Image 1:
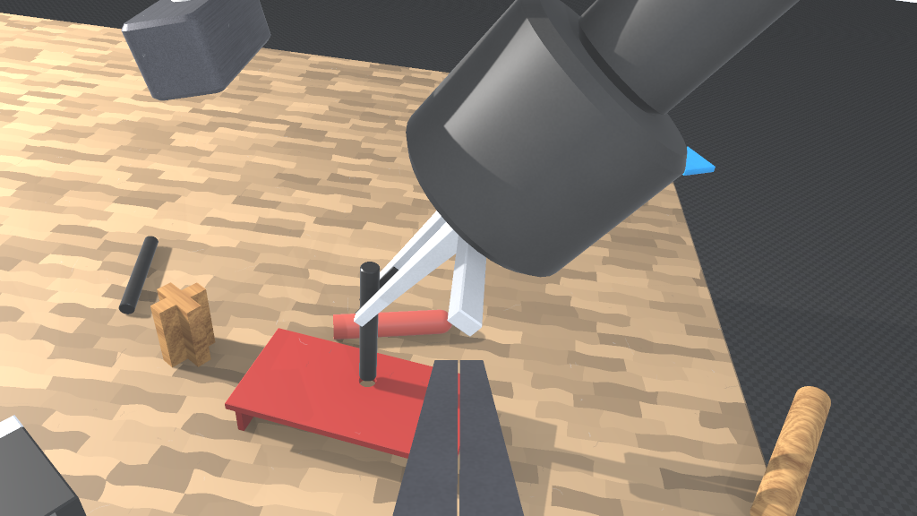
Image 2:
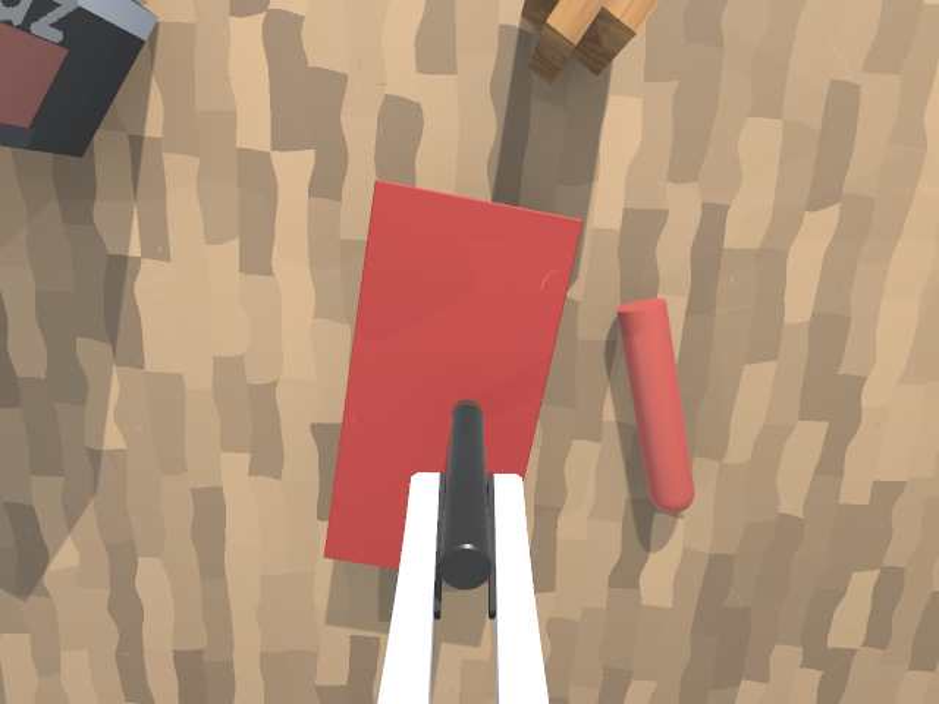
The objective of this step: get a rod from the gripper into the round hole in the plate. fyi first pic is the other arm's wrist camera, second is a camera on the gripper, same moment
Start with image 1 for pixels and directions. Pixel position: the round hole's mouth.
(367, 380)
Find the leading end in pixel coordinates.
(367, 375)
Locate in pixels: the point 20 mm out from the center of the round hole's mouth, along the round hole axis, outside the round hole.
(368, 349)
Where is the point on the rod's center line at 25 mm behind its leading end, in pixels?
(368, 335)
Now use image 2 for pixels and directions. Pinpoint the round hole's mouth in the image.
(467, 414)
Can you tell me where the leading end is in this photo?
(467, 418)
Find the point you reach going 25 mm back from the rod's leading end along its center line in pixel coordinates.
(467, 460)
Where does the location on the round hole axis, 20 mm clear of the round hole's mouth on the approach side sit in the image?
(466, 444)
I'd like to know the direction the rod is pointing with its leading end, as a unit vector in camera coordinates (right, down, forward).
[-0.01, -0.26, 0.97]
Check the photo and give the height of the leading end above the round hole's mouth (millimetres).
3
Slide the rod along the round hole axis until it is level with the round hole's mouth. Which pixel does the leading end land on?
(467, 414)
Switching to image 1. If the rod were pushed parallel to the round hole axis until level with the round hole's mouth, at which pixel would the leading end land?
(367, 380)
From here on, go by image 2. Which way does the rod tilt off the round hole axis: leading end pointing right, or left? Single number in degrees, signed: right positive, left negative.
0.0
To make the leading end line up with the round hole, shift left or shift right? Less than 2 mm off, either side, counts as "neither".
neither
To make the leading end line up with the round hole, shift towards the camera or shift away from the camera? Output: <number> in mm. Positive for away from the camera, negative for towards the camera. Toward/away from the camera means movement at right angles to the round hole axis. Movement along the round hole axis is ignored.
0
